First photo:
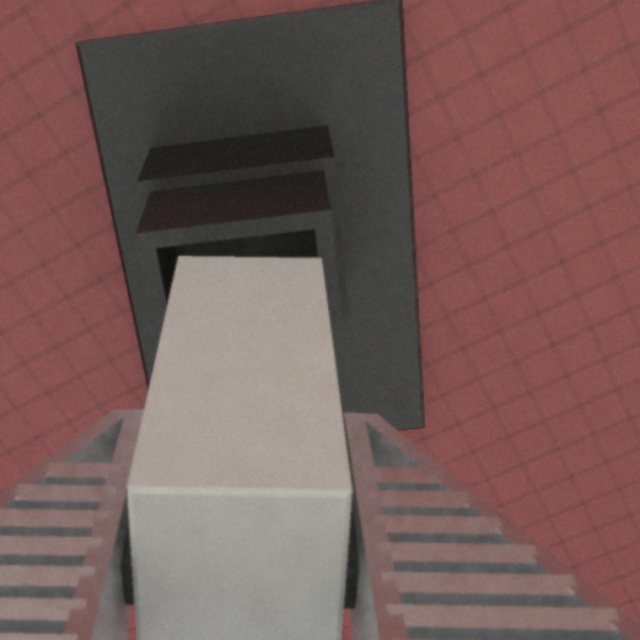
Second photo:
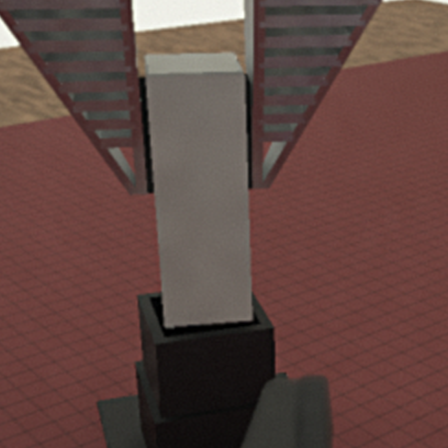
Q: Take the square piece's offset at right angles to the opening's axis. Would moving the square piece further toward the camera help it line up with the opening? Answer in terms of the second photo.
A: No
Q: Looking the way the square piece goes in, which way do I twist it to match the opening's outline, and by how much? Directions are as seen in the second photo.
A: Counterclockwise, 8°
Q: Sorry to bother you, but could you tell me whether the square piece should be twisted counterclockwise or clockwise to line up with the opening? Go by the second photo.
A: Counterclockwise
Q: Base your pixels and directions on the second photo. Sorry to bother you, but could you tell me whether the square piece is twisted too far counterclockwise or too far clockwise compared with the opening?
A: Clockwise
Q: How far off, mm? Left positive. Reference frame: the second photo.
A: -0.7 mm
